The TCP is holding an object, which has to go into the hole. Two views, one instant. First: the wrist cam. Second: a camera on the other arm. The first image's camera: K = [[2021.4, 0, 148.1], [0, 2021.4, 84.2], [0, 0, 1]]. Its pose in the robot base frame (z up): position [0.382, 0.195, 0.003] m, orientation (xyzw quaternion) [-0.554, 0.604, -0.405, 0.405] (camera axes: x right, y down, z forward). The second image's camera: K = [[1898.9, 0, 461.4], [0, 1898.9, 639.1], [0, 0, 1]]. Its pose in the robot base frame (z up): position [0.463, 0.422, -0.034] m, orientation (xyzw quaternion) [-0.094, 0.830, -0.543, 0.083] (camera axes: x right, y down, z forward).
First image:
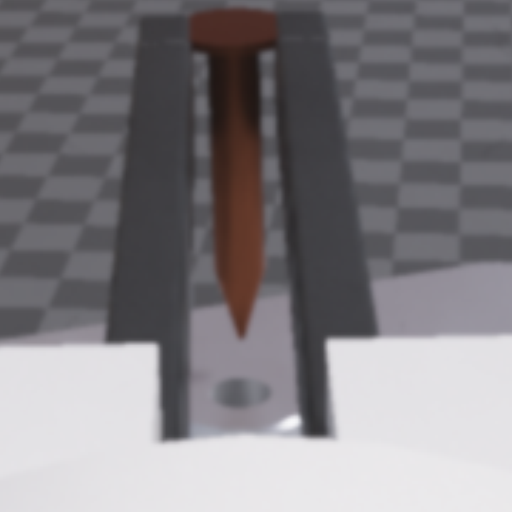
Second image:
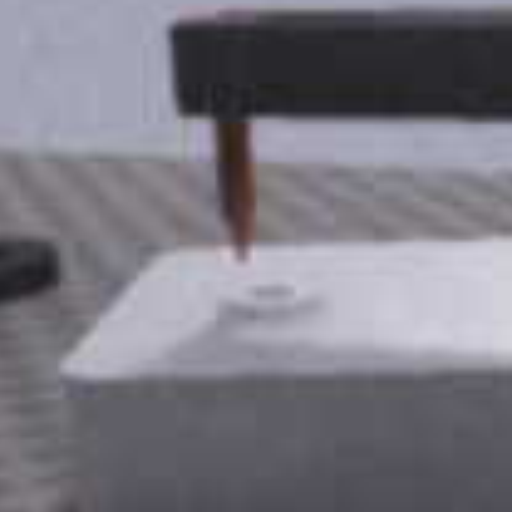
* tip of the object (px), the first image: (241, 337)

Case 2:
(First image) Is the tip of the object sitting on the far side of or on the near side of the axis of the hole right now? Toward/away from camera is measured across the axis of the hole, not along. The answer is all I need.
far side

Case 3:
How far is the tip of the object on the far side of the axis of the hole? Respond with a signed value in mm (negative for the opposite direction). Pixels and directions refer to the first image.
4.0
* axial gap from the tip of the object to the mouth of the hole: 3.8 mm
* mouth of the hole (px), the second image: (271, 292)
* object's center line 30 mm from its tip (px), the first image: (233, 45)
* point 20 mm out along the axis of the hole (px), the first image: (234, 200)
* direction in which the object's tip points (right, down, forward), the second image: [0.04, 0.92, 0.40]
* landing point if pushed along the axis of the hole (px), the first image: (242, 372)
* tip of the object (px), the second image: (242, 263)
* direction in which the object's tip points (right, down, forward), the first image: [0.04, 0.94, 0.34]
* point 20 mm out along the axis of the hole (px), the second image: (259, 142)
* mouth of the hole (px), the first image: (240, 392)
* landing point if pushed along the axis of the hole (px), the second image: (245, 290)
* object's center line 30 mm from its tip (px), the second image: (223, 32)

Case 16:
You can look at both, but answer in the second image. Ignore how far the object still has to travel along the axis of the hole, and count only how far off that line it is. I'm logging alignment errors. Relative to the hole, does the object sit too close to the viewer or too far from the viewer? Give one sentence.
It sits too far from the viewer.

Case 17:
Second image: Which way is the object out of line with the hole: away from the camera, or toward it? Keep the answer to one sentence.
It is out of line away from the camera.
